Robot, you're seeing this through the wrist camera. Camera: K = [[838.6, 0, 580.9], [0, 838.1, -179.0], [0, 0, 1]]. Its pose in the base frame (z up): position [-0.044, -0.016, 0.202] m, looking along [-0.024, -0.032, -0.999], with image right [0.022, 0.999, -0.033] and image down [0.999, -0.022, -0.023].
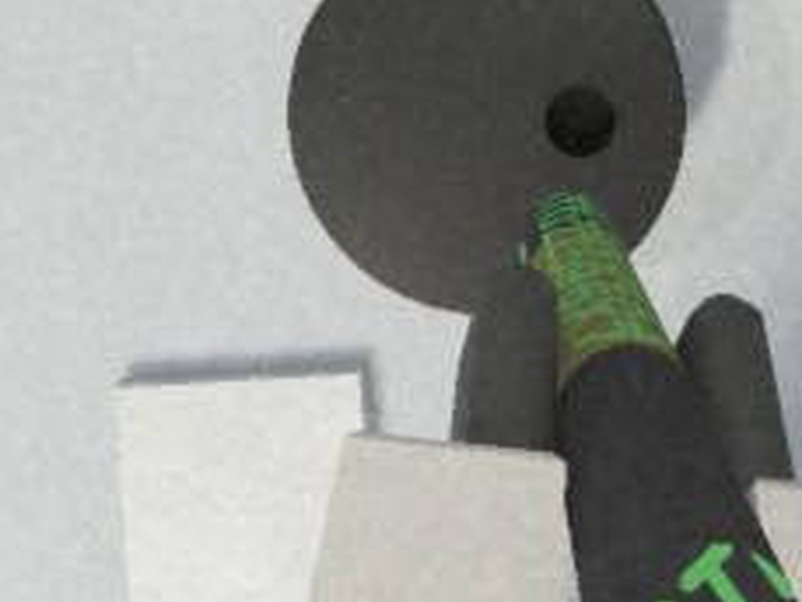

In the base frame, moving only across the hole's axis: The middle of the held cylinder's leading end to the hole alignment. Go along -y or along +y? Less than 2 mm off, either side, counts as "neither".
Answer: neither
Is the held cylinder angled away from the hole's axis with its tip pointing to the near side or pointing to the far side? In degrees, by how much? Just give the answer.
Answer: Far side, 7 degrees
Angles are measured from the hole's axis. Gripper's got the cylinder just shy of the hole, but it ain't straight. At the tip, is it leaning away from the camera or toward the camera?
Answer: Away
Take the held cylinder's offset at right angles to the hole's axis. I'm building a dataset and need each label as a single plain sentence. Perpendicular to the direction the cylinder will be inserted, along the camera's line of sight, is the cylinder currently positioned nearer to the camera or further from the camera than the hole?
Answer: It is positioned further from the camera.
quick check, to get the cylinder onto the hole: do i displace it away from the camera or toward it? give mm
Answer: toward the camera, 3.8 mm
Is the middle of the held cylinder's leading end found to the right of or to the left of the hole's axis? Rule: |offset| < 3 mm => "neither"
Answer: neither
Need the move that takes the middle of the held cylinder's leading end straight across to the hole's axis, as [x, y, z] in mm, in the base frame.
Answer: [-3.8, 0.5, 0.0]
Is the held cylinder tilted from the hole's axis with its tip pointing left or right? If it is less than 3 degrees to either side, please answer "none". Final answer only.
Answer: Left
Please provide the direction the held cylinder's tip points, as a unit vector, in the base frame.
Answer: [0.10, -0.17, -0.98]
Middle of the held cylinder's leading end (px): (567, 241)
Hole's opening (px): (580, 121)
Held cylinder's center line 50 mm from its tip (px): (626, 422)
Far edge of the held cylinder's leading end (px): (563, 291)
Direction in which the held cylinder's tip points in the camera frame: [-0.14, 0.12, 0.98]
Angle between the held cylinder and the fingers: 36 degrees
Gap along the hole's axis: 46.8 mm
